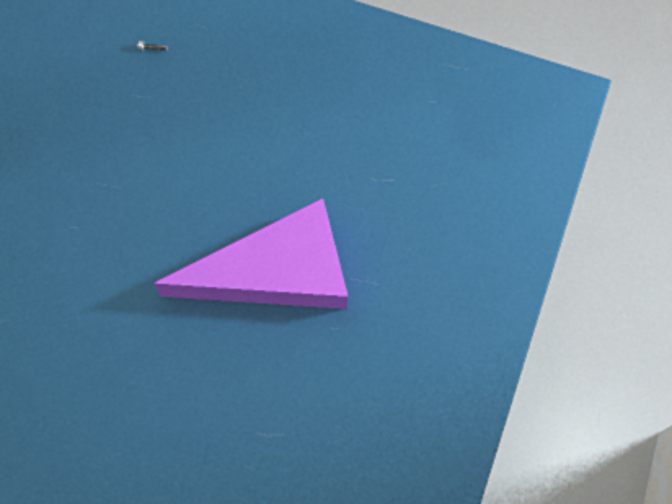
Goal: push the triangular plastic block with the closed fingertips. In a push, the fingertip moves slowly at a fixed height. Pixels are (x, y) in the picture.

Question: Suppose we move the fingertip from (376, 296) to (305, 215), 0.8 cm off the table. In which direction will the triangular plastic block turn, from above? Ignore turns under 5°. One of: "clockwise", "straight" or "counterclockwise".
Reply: counterclockwise
